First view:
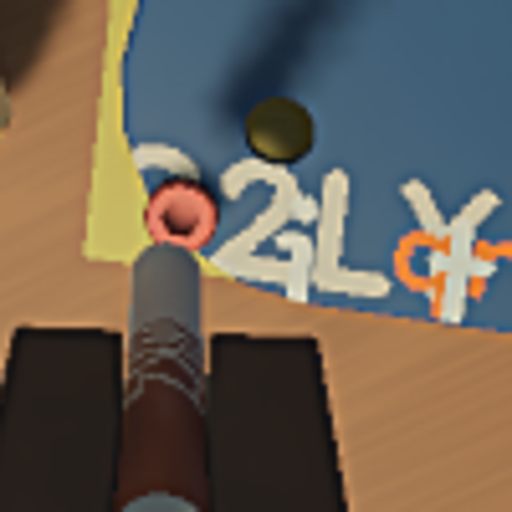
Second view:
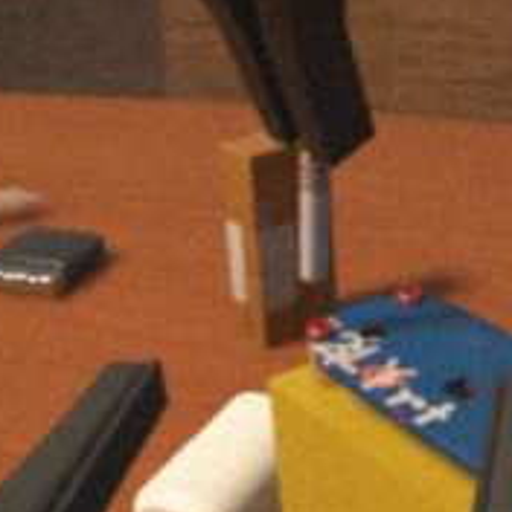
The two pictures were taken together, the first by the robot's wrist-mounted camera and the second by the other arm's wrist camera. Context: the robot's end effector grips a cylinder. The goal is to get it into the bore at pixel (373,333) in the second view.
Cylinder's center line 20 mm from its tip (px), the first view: x=164, y=378
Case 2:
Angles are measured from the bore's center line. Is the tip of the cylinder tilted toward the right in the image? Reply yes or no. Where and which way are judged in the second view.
no
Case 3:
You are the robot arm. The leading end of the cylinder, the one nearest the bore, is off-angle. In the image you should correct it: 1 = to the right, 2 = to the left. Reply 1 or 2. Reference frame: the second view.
1
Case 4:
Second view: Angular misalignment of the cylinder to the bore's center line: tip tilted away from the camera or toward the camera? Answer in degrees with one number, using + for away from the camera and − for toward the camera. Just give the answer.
4
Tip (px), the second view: x=314, y=274
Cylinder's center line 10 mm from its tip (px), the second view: x=314, y=222
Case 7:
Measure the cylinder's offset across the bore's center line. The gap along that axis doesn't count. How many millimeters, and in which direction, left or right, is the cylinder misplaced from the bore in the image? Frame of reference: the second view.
10 mm, left
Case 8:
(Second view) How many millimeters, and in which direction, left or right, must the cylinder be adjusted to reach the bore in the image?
10 mm, right
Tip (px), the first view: x=166, y=275
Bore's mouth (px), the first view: x=279, y=132
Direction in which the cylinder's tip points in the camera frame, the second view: [-0.10, 0.86, 0.50]
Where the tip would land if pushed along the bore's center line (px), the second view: x=318, y=335
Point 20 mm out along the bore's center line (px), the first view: x=260, y=213
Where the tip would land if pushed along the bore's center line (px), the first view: x=183, y=224
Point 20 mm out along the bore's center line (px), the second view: x=368, y=229
